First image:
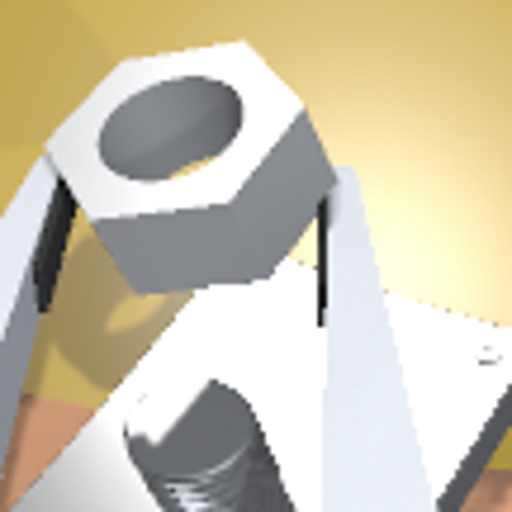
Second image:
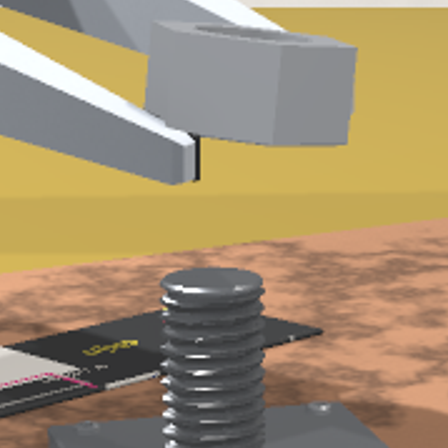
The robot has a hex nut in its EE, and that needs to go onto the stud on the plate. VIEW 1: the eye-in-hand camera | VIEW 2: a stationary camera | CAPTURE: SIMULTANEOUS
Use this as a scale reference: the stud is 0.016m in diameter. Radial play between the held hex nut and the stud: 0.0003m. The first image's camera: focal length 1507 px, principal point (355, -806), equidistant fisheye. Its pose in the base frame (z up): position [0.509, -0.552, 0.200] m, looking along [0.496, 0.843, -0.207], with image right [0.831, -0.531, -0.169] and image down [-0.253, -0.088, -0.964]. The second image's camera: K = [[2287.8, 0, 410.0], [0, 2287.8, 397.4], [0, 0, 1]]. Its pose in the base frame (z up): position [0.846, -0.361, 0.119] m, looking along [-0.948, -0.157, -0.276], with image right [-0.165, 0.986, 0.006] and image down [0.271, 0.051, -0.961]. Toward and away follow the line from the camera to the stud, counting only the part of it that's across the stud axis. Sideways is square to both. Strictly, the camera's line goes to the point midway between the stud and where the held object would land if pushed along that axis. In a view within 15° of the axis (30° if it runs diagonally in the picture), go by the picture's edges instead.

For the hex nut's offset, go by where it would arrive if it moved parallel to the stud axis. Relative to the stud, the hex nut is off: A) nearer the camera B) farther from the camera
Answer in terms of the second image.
A
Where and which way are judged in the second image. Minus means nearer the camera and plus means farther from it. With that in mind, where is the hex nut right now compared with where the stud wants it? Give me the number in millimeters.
-16.2 mm
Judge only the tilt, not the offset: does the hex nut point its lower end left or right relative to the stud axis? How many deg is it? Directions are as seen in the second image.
Left, 6°
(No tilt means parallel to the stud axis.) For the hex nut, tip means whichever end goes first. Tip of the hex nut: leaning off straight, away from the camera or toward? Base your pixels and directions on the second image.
Toward
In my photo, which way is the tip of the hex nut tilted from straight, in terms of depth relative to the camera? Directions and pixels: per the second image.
Toward the camera
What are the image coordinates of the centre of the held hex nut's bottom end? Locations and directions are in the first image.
(212, 206)
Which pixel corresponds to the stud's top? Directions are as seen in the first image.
(188, 425)
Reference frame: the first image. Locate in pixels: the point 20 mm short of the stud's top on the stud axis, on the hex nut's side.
(143, 336)
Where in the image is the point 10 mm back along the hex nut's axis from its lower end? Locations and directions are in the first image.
(182, 149)
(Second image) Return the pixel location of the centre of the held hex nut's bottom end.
(244, 131)
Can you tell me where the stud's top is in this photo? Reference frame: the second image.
(211, 277)
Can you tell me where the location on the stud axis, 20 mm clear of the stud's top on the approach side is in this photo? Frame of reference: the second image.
(209, 144)
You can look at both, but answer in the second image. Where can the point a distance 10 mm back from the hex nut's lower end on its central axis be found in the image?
(251, 60)
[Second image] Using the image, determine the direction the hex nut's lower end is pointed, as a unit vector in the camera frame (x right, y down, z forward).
[-0.11, 0.97, 0.22]
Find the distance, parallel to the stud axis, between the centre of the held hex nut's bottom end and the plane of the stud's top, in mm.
24.6 mm
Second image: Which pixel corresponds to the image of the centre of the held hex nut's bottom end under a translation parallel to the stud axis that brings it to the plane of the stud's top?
(246, 302)
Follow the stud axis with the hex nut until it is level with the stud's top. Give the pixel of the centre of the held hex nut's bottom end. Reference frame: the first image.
(258, 324)
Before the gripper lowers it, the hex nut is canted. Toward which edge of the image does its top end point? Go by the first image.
Left
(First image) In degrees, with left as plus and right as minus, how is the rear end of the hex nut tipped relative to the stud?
+5°
